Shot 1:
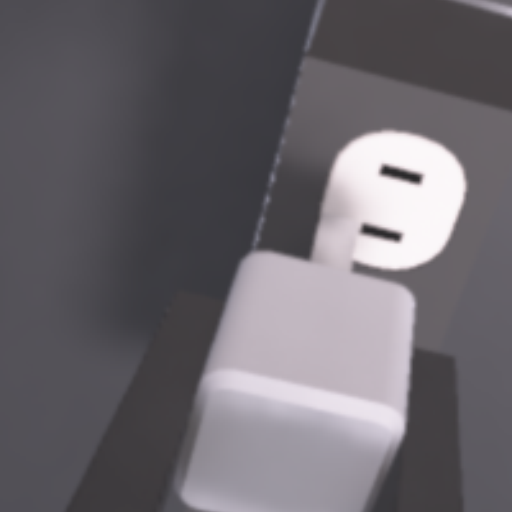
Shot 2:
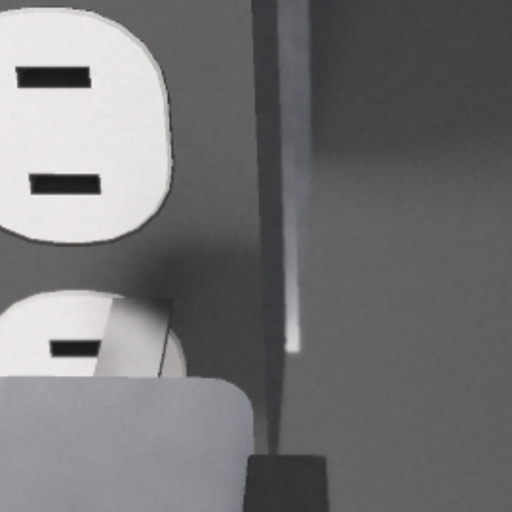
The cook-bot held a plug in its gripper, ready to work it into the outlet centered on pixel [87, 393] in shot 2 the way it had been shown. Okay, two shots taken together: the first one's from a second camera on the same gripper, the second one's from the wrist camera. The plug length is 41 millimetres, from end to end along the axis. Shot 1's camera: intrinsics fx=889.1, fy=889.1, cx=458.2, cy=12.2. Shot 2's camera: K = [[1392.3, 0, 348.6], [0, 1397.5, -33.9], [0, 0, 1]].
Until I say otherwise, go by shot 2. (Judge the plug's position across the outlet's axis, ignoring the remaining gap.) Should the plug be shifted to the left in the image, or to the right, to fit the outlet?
It should be shifted to the left.
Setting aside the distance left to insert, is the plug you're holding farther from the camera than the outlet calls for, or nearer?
Nearer
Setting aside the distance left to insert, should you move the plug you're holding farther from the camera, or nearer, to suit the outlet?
Farther
